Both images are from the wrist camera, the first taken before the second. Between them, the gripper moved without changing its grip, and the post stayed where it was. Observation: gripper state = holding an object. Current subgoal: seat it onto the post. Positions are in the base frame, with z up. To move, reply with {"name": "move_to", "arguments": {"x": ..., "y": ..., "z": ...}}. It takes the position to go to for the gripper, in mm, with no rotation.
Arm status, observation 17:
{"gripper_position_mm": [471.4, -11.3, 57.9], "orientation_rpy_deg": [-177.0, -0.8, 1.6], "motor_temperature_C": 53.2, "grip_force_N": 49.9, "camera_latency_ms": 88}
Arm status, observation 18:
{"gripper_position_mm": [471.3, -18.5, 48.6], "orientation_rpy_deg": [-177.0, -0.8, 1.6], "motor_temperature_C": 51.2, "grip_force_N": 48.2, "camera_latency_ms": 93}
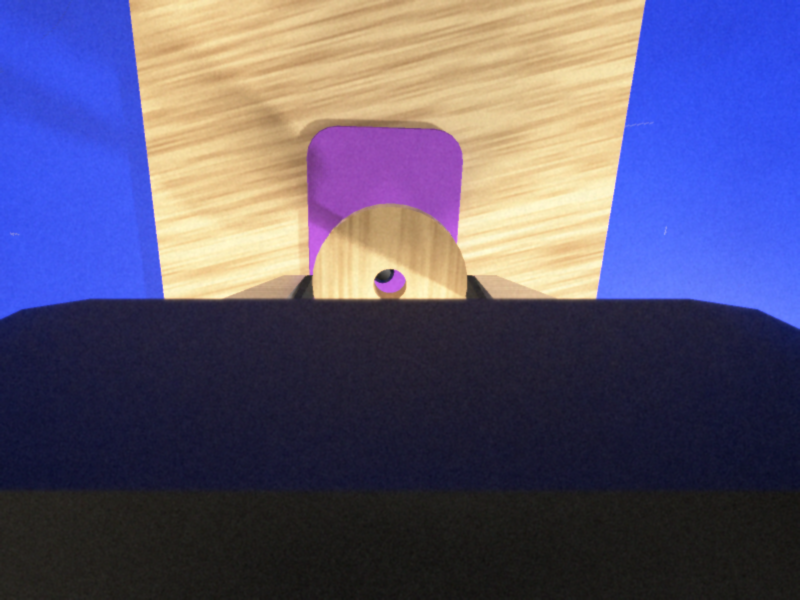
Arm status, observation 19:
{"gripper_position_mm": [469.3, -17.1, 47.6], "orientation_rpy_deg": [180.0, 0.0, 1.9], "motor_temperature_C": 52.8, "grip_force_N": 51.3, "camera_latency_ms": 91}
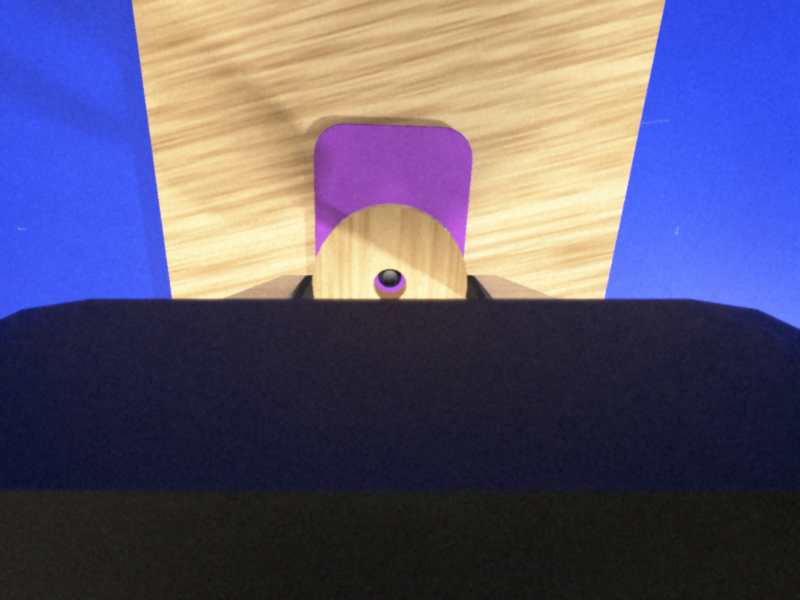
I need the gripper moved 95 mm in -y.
{"name": "move_to", "arguments": {"x": 469.3, "y": -112.1, "z": 47.6}}
